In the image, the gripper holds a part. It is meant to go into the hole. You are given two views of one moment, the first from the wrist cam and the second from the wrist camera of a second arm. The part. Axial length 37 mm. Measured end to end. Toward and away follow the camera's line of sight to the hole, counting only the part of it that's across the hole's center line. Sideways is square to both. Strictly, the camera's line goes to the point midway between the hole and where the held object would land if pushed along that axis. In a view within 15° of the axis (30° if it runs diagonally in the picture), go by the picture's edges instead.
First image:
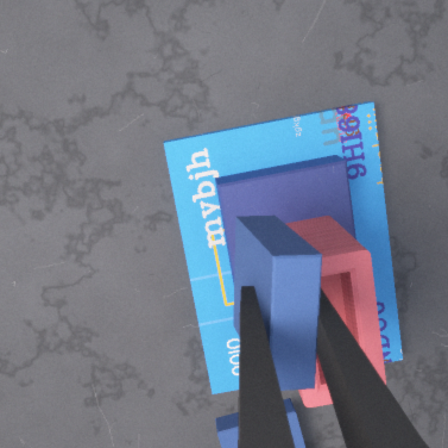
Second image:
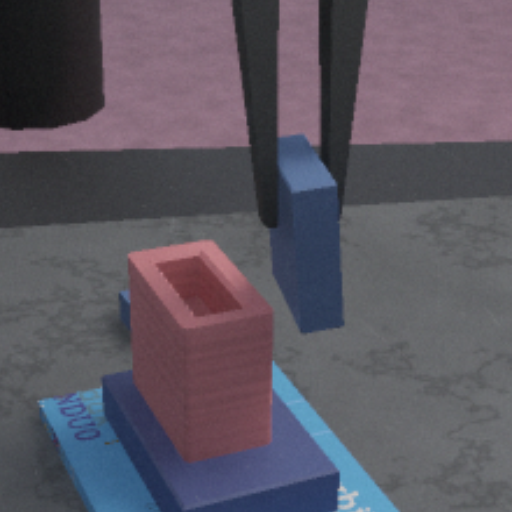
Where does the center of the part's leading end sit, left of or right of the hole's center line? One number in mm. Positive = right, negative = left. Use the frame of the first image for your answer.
-11.4
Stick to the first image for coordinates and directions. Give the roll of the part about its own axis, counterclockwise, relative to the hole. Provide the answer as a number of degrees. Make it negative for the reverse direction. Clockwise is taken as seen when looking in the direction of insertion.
-11
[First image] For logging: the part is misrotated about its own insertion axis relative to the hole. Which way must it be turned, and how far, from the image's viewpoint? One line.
counterclockwise 11 degrees
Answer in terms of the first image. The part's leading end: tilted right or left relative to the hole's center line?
left
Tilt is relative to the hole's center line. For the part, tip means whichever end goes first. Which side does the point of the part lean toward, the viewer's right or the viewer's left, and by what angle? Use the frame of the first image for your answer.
The viewer's left, 5°
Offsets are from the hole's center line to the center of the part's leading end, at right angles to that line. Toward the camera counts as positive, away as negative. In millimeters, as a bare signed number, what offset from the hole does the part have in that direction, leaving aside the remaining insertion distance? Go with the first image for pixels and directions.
27.4
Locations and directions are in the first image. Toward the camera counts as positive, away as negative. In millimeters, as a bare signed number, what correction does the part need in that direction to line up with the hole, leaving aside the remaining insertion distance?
-27.4
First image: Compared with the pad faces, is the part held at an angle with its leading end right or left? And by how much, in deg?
6° left
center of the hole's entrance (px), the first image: x=336, y=331
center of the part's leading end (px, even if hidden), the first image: x=253, y=270
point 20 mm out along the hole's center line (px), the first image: x=358, y=365
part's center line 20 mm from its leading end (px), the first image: x=273, y=297
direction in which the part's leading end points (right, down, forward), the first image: [-0.11, -0.22, 0.97]
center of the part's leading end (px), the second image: x=307, y=300
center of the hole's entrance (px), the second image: x=198, y=281
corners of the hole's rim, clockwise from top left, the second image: x=153, y=259, x=198, y=251, x=245, y=305, x=197, y=314
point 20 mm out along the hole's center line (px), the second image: x=197, y=208
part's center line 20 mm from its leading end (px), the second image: x=302, y=226
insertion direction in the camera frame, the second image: [-0.04, 0.85, 0.52]
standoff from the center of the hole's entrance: 1.8 mm
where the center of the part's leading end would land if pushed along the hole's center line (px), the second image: x=307, y=307
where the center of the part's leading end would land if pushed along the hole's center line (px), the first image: x=252, y=268
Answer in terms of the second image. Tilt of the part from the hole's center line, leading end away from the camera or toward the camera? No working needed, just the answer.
away
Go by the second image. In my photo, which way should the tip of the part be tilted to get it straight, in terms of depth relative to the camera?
Toward the camera
